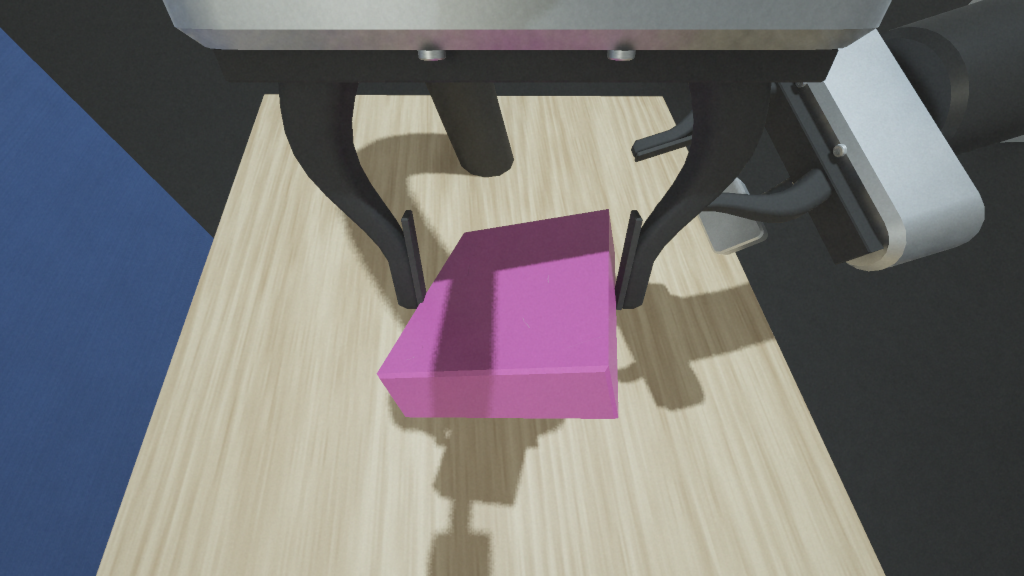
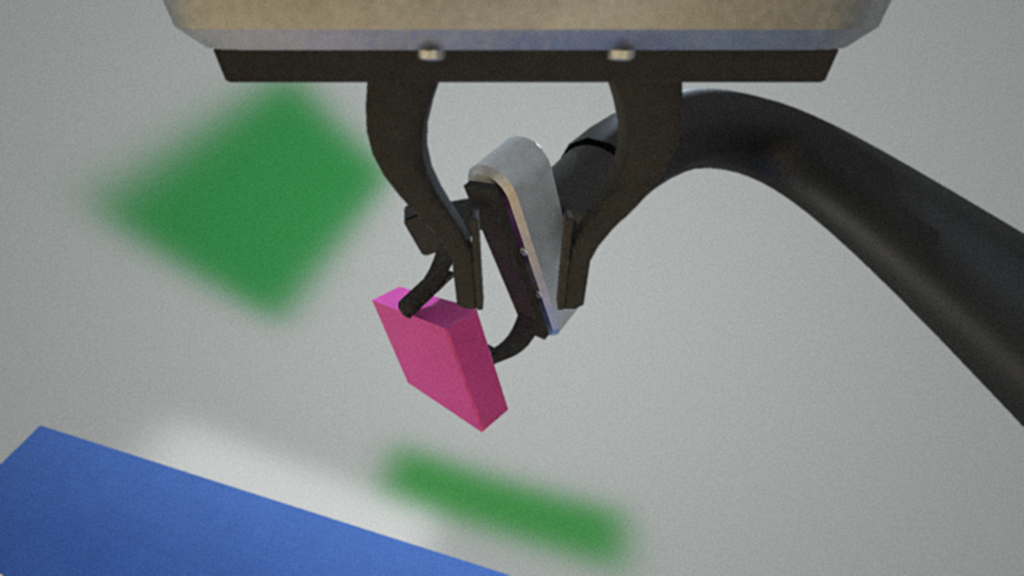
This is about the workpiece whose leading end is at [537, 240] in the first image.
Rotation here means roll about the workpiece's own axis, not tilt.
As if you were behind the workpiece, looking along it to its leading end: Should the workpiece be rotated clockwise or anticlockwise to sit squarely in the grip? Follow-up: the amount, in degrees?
Clockwise, 16°
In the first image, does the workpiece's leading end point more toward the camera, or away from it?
Away
